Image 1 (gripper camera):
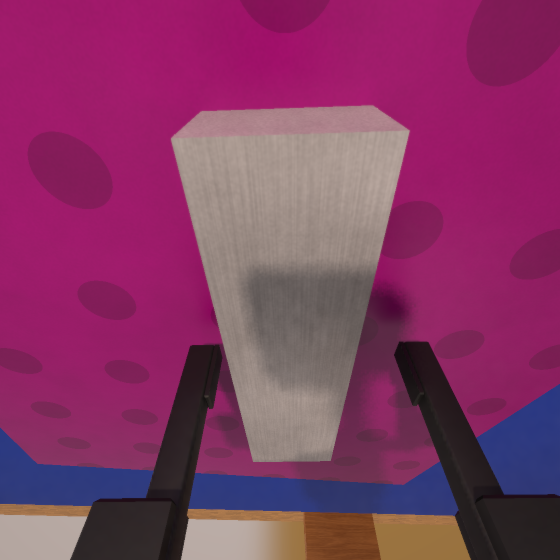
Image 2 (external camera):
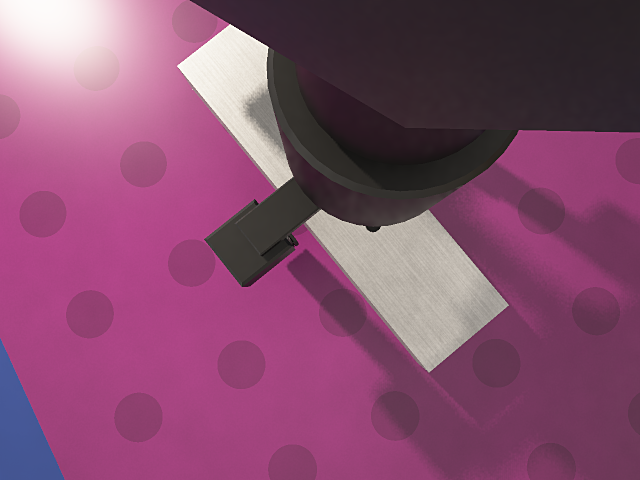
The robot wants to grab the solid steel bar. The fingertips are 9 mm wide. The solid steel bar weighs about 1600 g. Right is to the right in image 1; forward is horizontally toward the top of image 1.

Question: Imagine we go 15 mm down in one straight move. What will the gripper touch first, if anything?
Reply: The table
